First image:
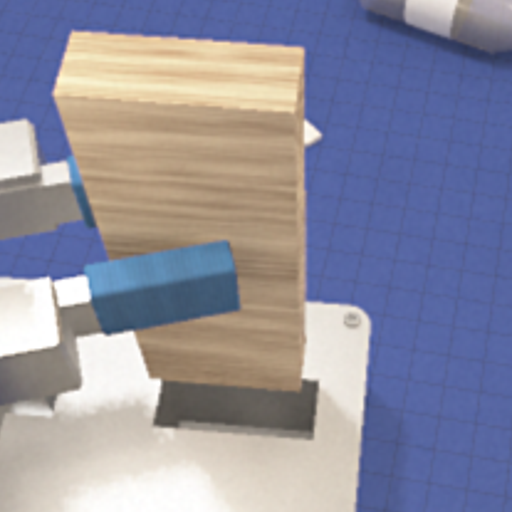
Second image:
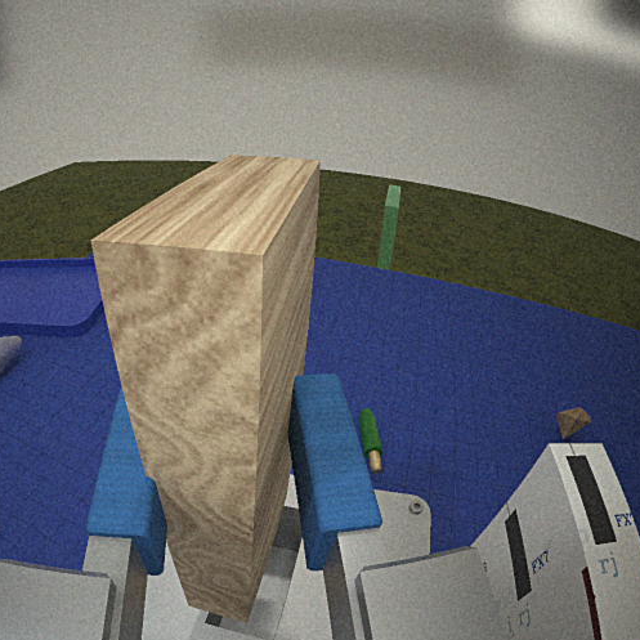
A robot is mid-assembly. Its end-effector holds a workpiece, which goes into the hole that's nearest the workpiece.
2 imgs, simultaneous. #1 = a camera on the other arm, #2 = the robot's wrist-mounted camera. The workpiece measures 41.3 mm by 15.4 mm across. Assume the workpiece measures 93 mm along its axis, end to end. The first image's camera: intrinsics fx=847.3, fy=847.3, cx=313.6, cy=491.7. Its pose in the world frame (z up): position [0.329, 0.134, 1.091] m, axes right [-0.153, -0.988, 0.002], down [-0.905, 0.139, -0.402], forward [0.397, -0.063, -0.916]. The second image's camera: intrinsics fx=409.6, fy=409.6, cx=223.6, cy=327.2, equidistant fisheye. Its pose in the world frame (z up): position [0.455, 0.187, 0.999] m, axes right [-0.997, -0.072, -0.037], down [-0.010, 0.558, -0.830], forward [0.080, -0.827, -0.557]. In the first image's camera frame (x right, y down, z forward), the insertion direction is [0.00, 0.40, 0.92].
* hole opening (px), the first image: [237, 403]
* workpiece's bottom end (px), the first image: [228, 361]
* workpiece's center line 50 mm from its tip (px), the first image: [208, 238]
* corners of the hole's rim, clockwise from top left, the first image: [163, 367], [319, 379], [313, 440], [152, 426]
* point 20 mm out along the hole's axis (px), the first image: [230, 365]
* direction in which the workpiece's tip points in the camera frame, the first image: [0.00, 0.40, 0.92]
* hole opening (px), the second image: [261, 564]
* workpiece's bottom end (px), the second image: [242, 547]
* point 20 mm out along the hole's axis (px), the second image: [264, 535]
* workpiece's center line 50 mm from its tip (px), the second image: [242, 429]
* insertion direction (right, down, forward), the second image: [0.04, 0.83, 0.56]
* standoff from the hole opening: 13 mm
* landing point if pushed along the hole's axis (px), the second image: [242, 566]
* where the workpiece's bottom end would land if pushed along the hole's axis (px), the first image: [232, 386]
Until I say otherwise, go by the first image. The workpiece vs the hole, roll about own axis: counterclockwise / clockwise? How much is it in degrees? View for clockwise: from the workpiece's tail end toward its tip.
0°
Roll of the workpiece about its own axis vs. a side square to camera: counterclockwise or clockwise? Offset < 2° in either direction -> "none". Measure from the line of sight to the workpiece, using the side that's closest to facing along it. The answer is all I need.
clockwise
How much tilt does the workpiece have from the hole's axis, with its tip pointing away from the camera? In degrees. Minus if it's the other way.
0
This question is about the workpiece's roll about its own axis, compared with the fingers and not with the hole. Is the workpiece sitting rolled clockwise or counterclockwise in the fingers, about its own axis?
clockwise
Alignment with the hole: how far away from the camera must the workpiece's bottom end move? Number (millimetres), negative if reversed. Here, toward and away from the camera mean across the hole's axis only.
-6
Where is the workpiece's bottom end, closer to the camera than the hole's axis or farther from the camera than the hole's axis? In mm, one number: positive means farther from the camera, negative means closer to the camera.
6
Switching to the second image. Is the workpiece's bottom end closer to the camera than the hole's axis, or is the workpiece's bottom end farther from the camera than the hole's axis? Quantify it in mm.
closer, 1 mm
